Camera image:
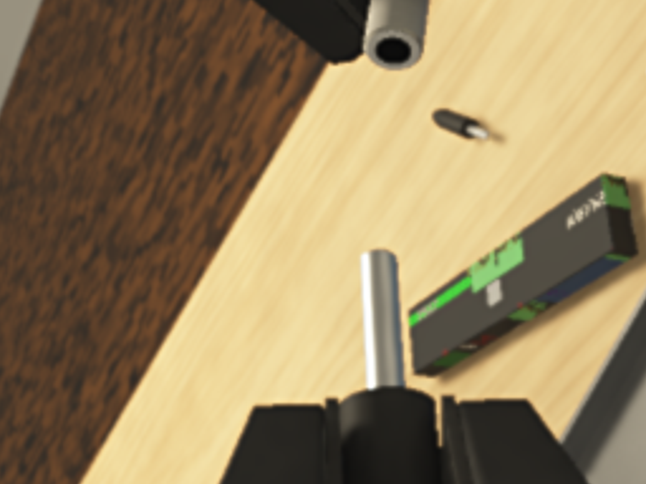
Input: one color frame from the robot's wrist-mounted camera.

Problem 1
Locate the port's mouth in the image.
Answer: (393, 50)
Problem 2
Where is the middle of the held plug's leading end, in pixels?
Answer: (379, 255)
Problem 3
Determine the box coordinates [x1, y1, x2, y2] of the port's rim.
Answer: [374, 36, 411, 64]
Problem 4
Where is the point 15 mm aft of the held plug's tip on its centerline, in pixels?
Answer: (385, 380)
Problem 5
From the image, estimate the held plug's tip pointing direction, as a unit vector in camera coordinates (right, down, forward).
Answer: [0.00, -0.86, 0.52]
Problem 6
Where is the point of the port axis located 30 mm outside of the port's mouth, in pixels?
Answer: (363, 247)
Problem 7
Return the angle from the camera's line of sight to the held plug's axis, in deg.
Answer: 59 deg
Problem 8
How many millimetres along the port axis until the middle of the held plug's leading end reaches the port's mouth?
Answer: 26 mm
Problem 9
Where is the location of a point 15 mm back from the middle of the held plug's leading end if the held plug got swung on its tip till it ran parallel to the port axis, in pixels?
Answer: (363, 369)
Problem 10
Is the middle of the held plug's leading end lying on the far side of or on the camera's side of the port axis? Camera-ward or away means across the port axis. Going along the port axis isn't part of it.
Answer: Far side
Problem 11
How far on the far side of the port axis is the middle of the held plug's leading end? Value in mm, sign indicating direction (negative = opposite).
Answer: 5
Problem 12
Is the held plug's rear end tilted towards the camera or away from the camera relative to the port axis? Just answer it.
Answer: Away
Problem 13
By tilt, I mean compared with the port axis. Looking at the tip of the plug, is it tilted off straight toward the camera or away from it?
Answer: Toward
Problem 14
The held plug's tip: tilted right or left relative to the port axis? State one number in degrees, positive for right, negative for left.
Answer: -9
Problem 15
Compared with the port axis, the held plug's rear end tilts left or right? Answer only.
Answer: Right
